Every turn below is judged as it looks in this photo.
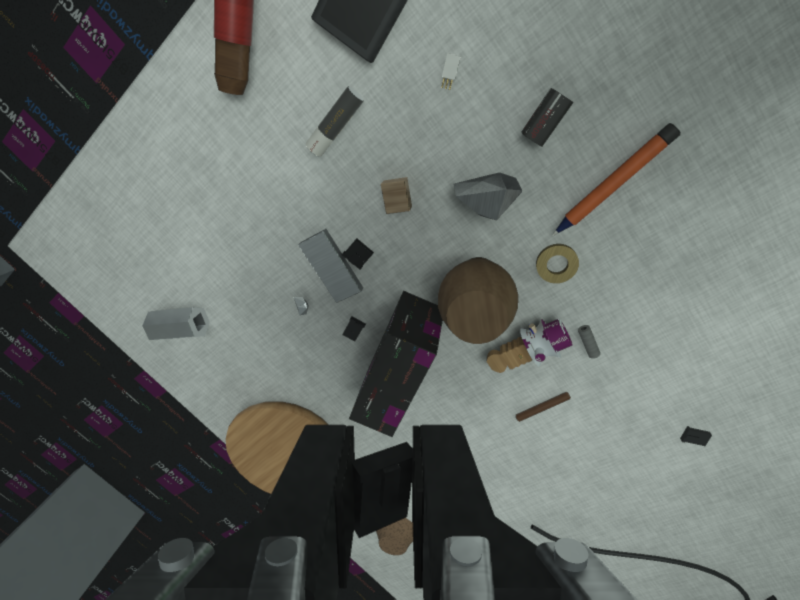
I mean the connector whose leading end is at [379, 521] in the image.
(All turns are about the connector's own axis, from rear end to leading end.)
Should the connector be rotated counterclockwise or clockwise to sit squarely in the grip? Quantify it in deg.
31° clockwise

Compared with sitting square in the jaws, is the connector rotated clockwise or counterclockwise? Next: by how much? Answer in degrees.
31° counterclockwise
